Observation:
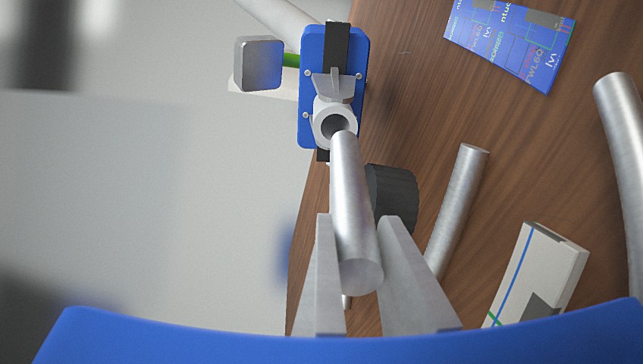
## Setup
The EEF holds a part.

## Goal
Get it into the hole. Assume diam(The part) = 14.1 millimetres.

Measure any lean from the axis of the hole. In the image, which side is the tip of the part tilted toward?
Right
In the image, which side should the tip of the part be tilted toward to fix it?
Left
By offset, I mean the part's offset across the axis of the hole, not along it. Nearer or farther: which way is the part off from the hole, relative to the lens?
Nearer
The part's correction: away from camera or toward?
Away from the camera.
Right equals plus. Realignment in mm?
-3.0 mm
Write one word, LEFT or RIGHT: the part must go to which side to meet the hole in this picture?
LEFT
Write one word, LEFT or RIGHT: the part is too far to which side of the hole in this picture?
RIGHT
